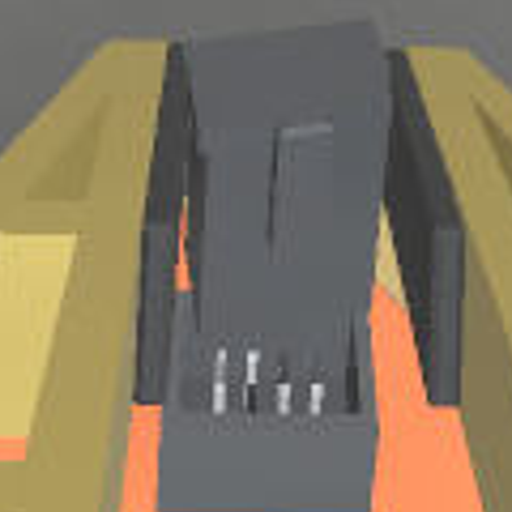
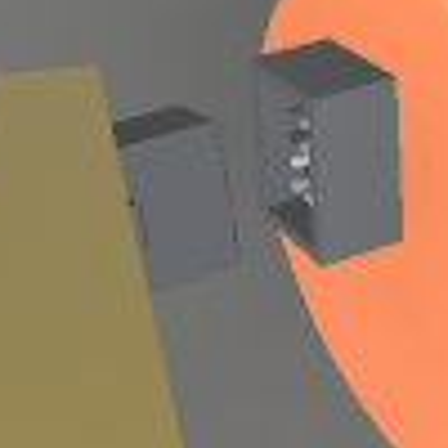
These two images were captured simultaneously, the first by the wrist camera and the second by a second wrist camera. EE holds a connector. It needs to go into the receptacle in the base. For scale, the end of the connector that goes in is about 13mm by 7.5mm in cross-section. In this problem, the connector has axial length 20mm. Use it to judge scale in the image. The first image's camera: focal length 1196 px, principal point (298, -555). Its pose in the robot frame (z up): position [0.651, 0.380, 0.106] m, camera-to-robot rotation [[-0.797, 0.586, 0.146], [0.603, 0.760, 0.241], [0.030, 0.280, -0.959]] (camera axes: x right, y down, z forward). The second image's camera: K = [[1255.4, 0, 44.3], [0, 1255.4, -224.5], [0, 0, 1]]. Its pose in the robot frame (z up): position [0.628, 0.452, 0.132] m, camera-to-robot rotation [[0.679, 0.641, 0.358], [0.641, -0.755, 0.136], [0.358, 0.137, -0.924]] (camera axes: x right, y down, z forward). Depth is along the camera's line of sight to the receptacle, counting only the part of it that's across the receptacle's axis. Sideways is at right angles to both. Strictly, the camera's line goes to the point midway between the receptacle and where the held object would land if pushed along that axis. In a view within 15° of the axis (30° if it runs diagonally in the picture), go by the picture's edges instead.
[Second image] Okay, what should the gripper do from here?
Turn the connector 12 degrees clockwise, as seen from its back end. Then guide it straight in.
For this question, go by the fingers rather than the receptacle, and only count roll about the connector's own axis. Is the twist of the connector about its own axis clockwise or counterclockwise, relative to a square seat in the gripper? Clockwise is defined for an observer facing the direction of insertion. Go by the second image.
counterclockwise
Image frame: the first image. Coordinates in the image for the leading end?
(275, 282)
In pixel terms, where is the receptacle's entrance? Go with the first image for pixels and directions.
(269, 357)
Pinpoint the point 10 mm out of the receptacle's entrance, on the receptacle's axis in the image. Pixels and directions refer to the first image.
(277, 259)
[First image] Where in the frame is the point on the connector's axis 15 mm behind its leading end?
(286, 124)
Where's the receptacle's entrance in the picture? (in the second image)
(285, 160)
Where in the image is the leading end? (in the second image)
(211, 182)
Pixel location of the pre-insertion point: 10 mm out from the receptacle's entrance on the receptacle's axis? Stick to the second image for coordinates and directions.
(189, 188)
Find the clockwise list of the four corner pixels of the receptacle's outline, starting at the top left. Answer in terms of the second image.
(257, 75), (305, 108), (313, 248), (266, 207)
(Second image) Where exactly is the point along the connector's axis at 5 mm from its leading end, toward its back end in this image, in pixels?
(162, 196)
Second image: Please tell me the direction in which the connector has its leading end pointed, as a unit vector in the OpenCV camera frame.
[0.93, -0.16, 0.33]
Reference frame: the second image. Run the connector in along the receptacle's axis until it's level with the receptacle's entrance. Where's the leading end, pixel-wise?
(285, 160)
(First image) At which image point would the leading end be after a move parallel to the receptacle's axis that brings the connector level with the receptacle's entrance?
(269, 358)
